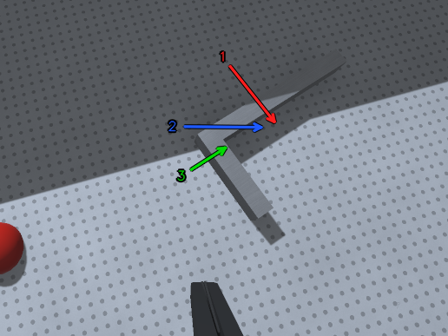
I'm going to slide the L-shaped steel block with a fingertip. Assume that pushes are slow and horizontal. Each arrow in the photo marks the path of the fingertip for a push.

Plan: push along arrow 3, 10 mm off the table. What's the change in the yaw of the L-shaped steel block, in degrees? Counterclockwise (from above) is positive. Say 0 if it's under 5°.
0
